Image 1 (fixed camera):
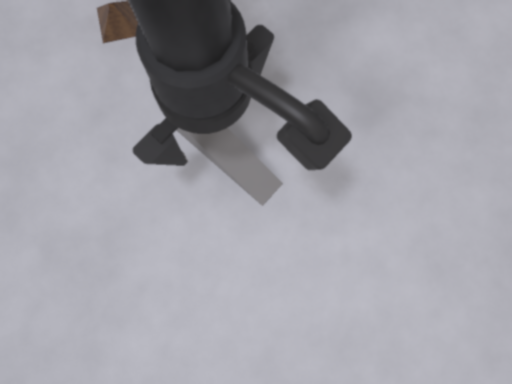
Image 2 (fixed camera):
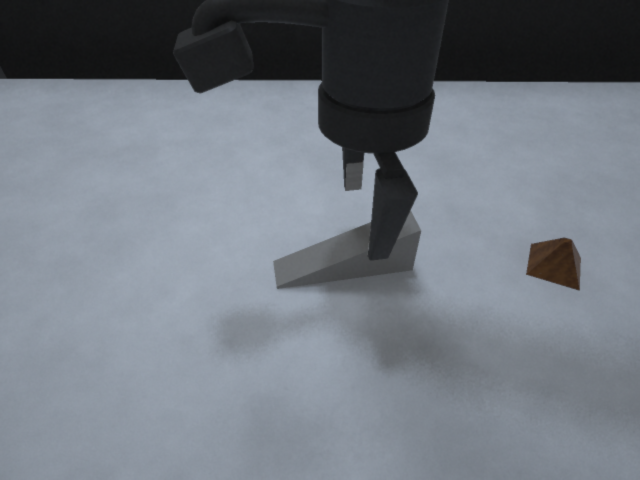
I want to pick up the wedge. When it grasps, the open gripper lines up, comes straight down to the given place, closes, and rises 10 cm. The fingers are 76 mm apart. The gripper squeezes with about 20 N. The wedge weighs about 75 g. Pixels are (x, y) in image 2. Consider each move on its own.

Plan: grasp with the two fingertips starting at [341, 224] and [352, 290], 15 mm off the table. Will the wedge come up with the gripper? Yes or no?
Yes

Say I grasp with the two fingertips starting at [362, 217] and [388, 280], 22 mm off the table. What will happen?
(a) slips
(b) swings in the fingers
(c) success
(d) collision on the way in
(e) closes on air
c

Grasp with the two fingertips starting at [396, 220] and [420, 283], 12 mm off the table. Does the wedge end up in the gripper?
Yes.

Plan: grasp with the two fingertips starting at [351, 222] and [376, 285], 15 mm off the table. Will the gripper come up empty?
No.

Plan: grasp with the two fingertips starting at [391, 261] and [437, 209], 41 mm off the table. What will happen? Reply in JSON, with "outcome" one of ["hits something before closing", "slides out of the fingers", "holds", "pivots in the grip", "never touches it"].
{"outcome": "slides out of the fingers"}

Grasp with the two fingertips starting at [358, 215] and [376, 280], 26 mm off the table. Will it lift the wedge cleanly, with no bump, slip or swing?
Yes.

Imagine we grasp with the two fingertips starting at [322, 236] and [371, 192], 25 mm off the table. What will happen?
The fingers miss it, and close on air.

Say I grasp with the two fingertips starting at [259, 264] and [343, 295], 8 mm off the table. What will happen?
It slips out of the fingers as they lift.

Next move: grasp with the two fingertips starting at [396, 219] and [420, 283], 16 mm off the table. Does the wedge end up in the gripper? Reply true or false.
true
